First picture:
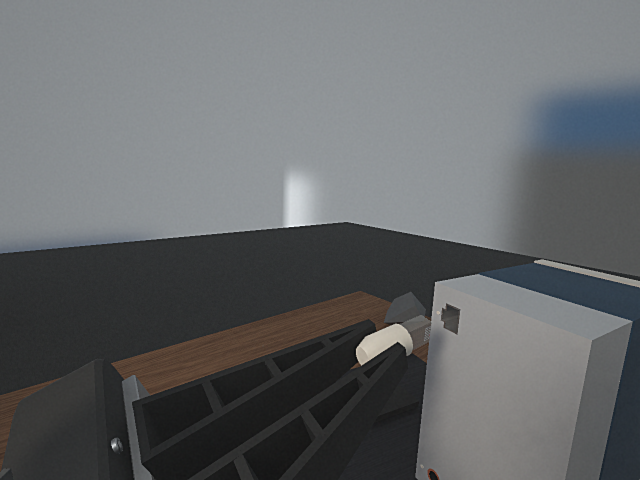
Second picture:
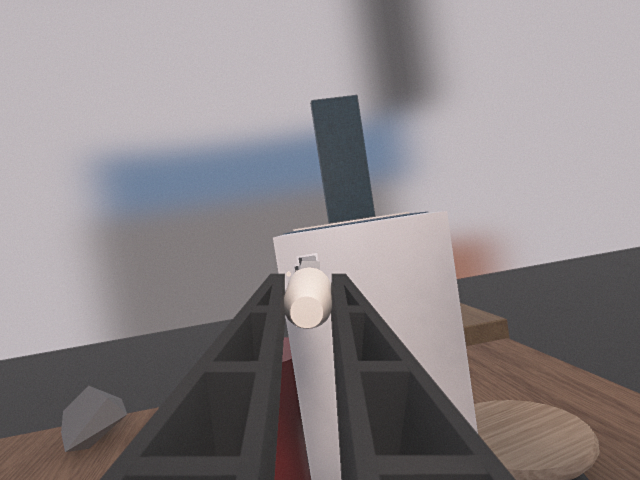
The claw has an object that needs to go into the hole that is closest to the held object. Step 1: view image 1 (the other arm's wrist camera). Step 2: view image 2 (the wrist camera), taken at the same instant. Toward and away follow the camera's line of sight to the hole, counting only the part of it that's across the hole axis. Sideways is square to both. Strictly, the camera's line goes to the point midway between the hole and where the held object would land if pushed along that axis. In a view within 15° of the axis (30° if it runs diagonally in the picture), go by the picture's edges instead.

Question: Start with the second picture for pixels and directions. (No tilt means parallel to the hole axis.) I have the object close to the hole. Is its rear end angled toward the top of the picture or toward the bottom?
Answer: Bottom
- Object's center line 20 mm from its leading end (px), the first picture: [394, 342]
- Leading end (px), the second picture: [310, 276]
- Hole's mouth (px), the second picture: [309, 271]
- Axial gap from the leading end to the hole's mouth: 21.4 mm
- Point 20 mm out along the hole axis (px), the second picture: [305, 277]

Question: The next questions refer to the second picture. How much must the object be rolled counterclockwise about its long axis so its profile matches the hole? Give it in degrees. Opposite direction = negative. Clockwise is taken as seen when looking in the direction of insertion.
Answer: 10

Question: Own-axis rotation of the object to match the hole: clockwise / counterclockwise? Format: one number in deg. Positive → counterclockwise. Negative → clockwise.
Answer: 10
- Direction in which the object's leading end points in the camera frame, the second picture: [0.02, -0.20, 0.98]
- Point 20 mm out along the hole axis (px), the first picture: [424, 326]
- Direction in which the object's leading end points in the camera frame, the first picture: [0.86, -0.20, 0.48]
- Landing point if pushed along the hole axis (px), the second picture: [313, 269]
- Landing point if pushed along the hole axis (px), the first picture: [455, 319]
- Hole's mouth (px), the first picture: [451, 318]
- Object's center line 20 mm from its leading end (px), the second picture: [308, 293]
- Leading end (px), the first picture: [425, 328]

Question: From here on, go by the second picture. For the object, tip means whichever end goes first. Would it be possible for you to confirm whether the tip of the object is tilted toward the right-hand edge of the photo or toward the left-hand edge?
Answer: It is tilted toward the left-hand edge.

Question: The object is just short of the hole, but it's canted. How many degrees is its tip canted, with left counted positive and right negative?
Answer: +2°
